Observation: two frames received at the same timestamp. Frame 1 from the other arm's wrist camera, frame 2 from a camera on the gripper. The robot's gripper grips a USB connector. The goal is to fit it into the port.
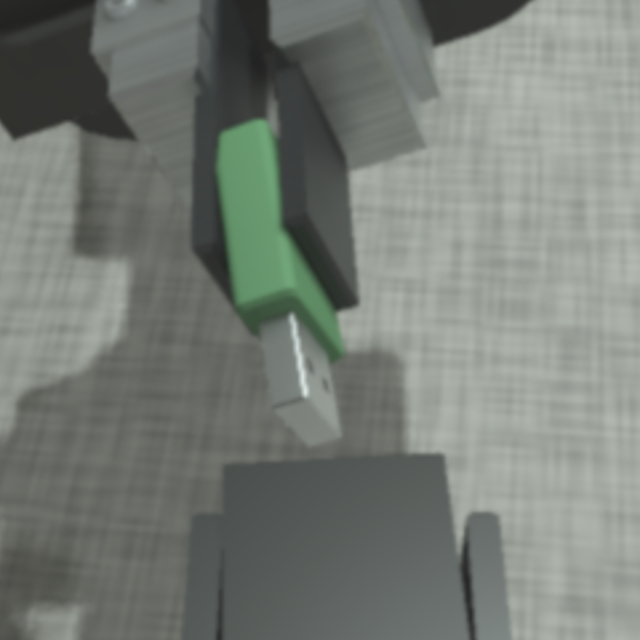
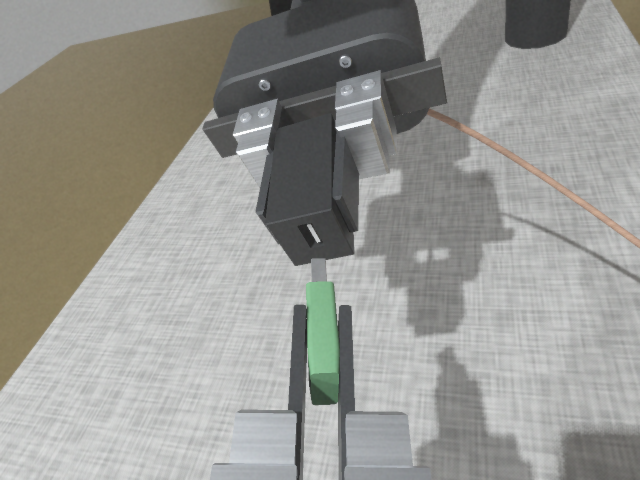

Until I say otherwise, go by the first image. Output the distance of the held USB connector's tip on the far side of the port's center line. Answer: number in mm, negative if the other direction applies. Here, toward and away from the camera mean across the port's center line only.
3
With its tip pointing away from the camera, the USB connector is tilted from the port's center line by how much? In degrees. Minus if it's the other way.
7
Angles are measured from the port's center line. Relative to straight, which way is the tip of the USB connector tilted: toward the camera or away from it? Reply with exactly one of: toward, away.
away
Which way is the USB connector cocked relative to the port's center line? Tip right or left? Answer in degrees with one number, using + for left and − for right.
-6
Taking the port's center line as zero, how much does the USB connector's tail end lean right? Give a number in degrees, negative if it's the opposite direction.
-6
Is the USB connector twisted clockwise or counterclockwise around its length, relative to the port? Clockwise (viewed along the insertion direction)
Clockwise
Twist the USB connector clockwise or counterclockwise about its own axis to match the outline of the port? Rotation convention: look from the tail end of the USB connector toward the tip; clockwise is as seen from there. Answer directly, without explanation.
Counterclockwise
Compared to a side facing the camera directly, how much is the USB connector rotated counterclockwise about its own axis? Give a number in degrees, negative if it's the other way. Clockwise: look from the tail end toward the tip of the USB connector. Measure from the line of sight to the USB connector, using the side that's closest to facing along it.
-16
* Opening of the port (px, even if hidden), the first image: (327, 507)
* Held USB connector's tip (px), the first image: (307, 423)
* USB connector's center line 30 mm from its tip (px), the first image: (273, 220)
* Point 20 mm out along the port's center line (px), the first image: (319, 359)
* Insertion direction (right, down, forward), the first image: [0.05, 0.77, -0.63]
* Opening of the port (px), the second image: (311, 235)
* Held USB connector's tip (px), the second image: (318, 271)
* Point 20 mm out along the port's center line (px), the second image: (309, 287)
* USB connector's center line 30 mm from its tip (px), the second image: (322, 354)
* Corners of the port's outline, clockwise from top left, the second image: (296, 225), (311, 222), (324, 245), (310, 248)
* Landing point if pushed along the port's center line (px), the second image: (318, 239)
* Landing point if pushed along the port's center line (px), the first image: (312, 519)
